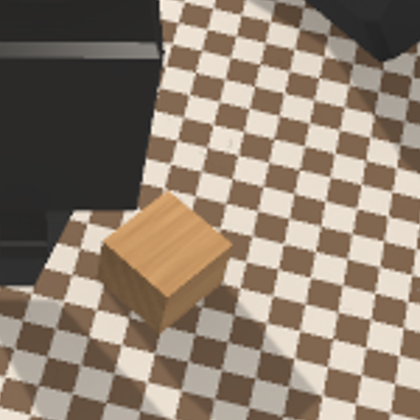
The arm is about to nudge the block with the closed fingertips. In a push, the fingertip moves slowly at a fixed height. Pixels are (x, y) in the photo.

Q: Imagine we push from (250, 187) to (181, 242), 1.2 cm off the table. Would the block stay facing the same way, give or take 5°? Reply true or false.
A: true
